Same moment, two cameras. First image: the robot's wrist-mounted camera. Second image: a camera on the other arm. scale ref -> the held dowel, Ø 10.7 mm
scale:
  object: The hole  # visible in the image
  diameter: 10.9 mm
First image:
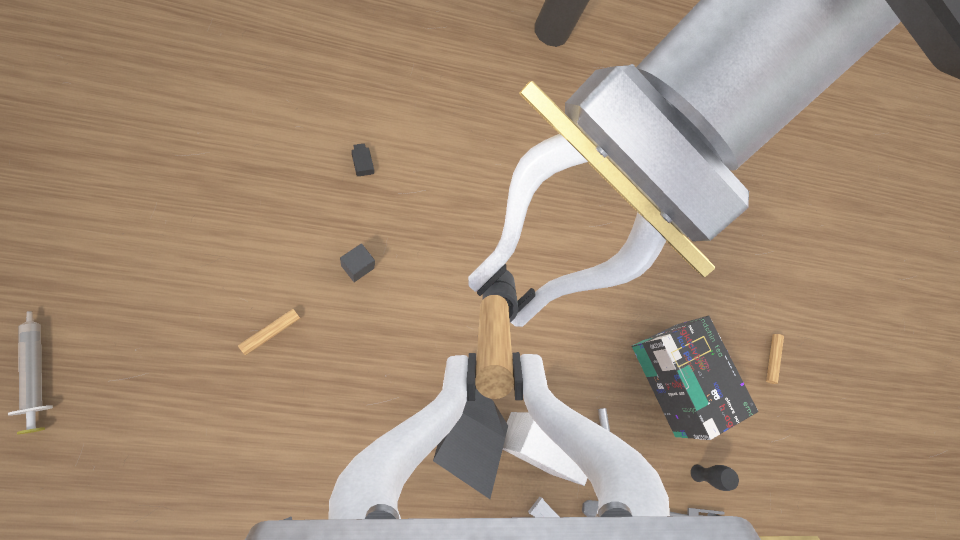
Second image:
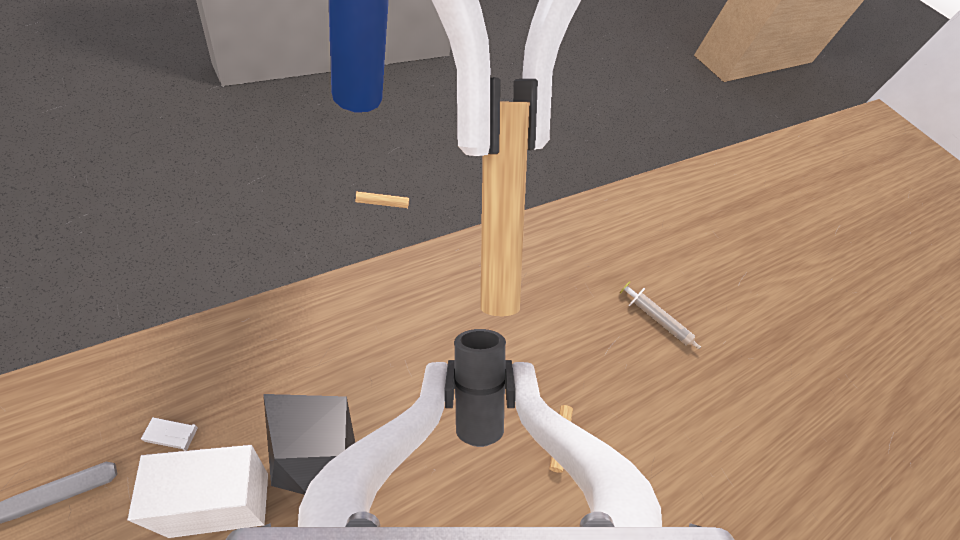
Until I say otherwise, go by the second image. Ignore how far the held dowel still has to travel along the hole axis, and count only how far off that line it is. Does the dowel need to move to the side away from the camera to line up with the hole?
Yes

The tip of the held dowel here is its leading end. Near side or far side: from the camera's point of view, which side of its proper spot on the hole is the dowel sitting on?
Near side

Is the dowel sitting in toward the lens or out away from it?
in

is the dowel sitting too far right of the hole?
yes

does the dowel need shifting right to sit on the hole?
no
